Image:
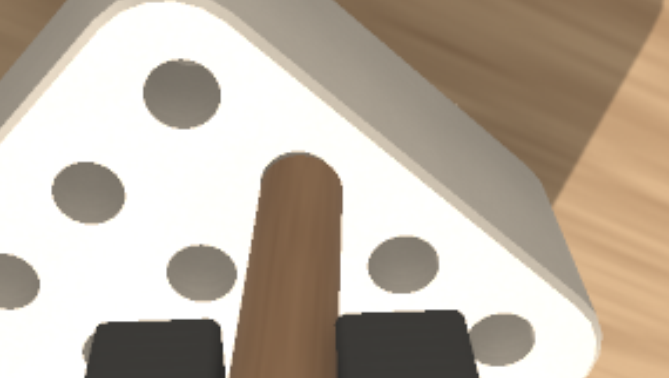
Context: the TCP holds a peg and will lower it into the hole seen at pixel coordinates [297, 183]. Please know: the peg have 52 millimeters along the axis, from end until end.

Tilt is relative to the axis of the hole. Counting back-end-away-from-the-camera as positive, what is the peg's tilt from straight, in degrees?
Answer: -2 degrees

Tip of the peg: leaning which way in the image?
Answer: Right

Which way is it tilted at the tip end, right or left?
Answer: right

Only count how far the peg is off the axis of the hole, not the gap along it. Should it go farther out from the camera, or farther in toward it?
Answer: Farther out from the camera, 6.9 mm.
